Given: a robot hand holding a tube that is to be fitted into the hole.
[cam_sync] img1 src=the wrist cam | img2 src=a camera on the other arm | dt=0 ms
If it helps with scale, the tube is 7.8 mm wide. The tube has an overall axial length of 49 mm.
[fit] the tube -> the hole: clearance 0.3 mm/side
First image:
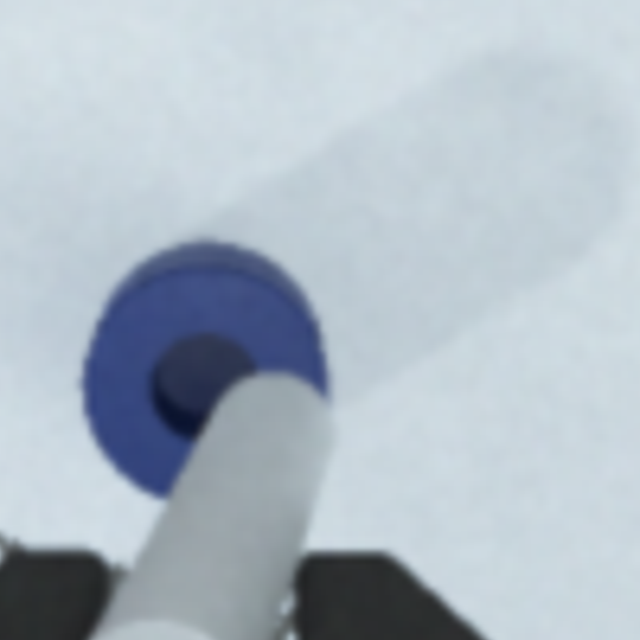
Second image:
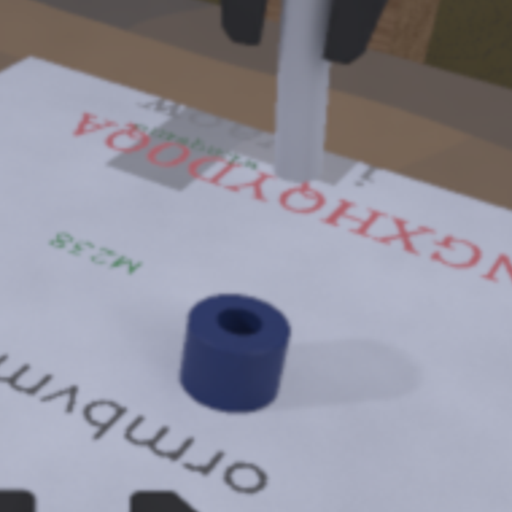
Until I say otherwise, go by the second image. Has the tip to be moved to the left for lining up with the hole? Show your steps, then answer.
Tip at (297, 171), hole at (239, 321)
Gap along the axis ≈ 30.0 mm
Pushed straight in, it lands at (268, 319)
Its miss has a component of 28.5 px to the right
Scale that way ≈ 5.62 px/mm
Offset = 28.5 / 5.62 = 5.1 mm
Answer: Yes

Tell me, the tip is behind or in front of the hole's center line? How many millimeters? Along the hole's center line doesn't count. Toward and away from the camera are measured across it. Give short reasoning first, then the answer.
Tip at (297, 171), hole at (239, 321)
Gap along the axis ≈ 30.0 mm
Pushed straight in, it lands at (268, 319)
Its miss has a component of 7.2 px away from the viewer
Scale that way ≈ 3.14 px/mm
Offset = 7.2 / 3.14 = 2.3 mm
Answer: Behind, 2.3 mm

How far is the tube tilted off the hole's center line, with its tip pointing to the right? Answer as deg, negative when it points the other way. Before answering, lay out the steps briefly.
Tip at (297, 171)
20 mm back along its center line: (304, 56)
If it were straight, that would be at (320, 56)
The difference has a component of 15.5 px to the left
At about 6.53 px/mm, that's 15.5 / 6.53 = 2.4 mm
Its tail end leans asin(2.4 / 20) = 7° that way, so its tip points to the right
Answer: 7
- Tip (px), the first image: (273, 434)
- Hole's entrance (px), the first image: (205, 388)
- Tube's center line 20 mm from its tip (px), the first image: (235, 523)
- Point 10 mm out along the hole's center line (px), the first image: (203, 415)
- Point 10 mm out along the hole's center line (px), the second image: (247, 274)
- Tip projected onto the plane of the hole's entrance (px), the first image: (269, 351)

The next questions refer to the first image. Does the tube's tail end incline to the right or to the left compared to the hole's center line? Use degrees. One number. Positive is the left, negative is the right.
7
